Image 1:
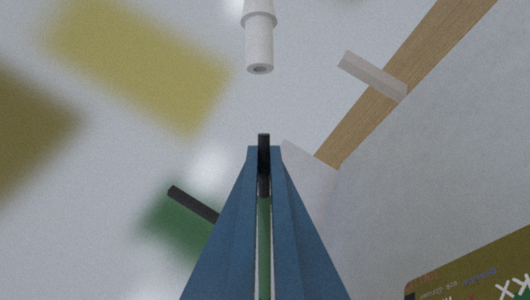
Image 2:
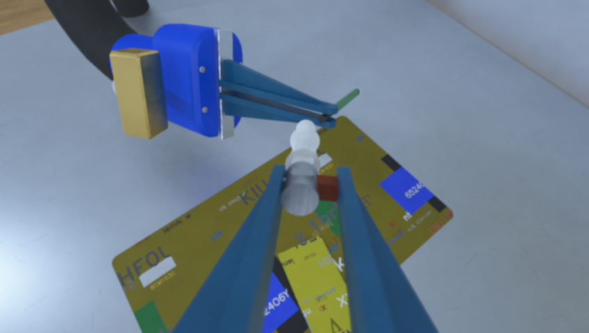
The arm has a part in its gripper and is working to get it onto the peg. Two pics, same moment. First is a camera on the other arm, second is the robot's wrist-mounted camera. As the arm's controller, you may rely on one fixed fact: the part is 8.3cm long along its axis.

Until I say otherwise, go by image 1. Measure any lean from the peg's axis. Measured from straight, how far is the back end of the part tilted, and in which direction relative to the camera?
20°, away from the camera
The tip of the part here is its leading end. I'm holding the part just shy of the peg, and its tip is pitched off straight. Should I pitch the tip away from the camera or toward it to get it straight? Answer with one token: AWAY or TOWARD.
AWAY
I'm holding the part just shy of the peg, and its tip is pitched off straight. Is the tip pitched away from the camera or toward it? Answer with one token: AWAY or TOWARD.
TOWARD
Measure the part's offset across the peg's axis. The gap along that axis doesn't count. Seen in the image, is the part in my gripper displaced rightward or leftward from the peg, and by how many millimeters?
Leftward, 1 mm
